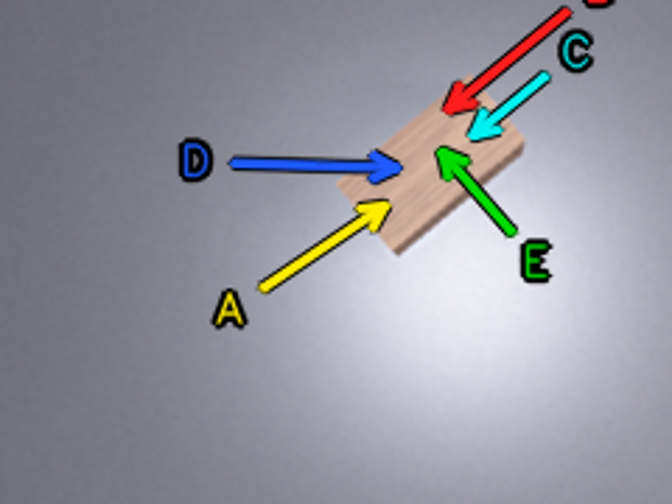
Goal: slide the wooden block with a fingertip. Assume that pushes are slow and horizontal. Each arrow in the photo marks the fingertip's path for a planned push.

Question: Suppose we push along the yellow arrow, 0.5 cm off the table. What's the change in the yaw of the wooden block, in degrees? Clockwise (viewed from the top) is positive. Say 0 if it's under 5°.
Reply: 0
